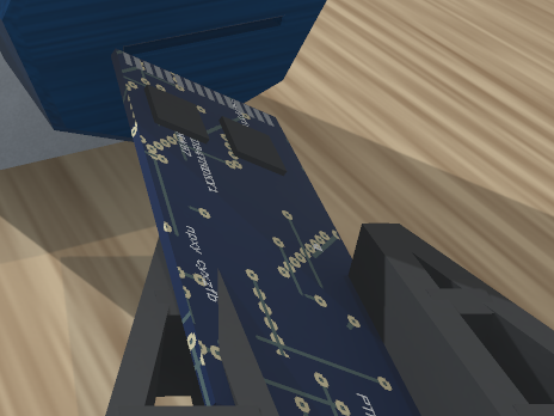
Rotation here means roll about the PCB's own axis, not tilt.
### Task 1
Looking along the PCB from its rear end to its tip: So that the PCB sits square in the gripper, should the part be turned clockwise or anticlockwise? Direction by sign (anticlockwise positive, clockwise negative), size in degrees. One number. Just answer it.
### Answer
+26.1
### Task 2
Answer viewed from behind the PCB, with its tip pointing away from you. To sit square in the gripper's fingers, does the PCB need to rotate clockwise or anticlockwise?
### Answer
Anticlockwise
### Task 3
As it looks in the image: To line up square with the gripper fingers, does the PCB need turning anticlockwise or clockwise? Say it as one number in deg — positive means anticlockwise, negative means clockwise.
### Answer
+26.1
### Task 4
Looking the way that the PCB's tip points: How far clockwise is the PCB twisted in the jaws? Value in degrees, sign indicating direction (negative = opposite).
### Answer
+26.1
